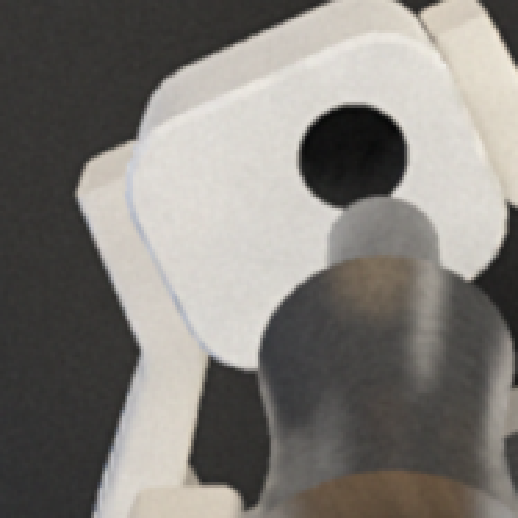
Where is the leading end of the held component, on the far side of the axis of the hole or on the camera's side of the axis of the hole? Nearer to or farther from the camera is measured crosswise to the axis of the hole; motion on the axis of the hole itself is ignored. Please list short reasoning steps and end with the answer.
Tip at (383, 243), hole at (353, 157)
Gap along the axis ≈ 15.5 mm
Pushed straight in, it lands at (366, 181)
Its miss has a component of 27.3 px away from the camera
Scale that way ≈ 9.03 px/mm
Offset = 27.3 / 9.03 = 3.0 mm
So: far side
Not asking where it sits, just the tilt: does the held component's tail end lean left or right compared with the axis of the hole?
left
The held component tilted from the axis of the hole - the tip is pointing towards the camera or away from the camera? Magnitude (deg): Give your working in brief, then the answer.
Tip at (383, 243)
30 mm back along its center line: (388, 490)
If it were straight, that would be at (432, 433)
The difference has a component of 46.8 px away from the camera
At about 13.61 px/mm, that's 46.8 / 13.61 = 3.4 mm
Its tail end leans asin(3.4 / 30) = 7° that way, so its tip points towards the camera
So: towards, 7 degrees
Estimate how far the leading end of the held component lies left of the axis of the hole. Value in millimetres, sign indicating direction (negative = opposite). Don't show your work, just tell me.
-0.7
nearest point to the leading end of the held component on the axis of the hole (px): (367, 215)
